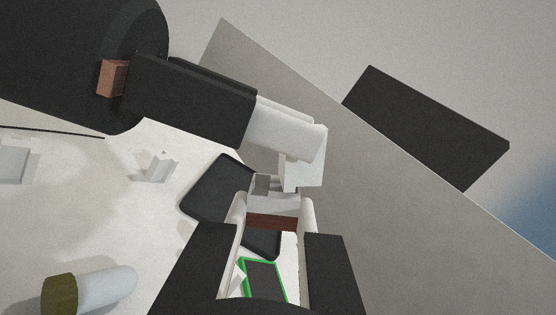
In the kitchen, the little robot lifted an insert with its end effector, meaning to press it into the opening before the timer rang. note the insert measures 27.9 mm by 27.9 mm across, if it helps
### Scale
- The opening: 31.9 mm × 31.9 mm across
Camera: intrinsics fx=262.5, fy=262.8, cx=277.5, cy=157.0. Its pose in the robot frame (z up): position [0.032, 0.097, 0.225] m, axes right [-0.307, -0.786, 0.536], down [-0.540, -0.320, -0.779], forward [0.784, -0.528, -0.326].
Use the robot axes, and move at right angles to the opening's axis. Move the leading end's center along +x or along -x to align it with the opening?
+x
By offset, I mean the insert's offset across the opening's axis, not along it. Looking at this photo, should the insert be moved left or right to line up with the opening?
It should be moved left.
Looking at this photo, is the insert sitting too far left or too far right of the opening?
It's sitting too far right.
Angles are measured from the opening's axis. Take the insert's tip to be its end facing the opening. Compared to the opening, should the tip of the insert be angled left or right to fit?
Left.
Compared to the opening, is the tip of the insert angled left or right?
Right.
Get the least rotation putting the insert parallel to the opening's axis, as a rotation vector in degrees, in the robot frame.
[3, -1, 0]
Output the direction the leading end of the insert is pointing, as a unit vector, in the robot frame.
[-0.20, -0.46, -0.87]
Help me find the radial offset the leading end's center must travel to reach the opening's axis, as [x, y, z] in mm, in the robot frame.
[4.0, 15.0, -7.8]
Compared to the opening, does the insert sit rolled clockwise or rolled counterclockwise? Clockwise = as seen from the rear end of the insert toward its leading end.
Counterclockwise
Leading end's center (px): (299, 182)
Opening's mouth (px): (275, 185)
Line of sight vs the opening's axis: 62°
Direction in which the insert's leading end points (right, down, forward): [-0.05, 0.93, 0.37]
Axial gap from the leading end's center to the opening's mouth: 3.4 mm
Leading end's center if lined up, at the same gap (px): (275, 181)
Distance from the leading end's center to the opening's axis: 17.3 mm
